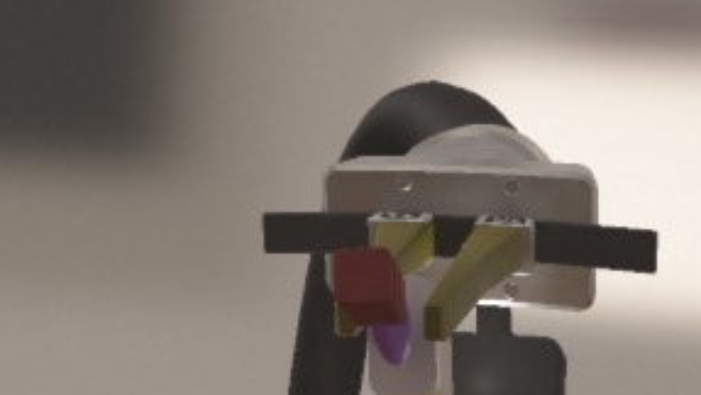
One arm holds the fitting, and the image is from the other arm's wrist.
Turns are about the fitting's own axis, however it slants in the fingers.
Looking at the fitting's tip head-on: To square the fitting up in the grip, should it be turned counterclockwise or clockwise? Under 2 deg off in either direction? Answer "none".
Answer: Clockwise

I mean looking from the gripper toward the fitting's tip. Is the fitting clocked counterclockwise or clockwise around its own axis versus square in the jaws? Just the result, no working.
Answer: Clockwise
